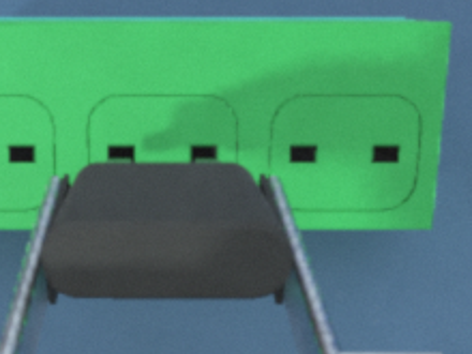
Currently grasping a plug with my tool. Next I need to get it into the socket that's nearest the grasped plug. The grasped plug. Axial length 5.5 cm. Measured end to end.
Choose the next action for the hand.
It's lined up and straight, so push it straight in.
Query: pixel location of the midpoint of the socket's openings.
(162, 154)
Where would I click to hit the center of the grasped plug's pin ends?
(163, 166)
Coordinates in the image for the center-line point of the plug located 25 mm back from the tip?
(164, 199)
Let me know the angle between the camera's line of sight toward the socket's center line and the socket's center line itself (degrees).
14.4
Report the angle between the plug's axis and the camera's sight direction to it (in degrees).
15.6
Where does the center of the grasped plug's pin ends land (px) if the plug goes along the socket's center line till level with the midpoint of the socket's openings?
(162, 155)
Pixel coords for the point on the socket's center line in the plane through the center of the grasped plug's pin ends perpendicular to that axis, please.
(163, 164)
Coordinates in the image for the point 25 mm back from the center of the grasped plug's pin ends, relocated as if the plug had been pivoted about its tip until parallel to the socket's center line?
(164, 199)
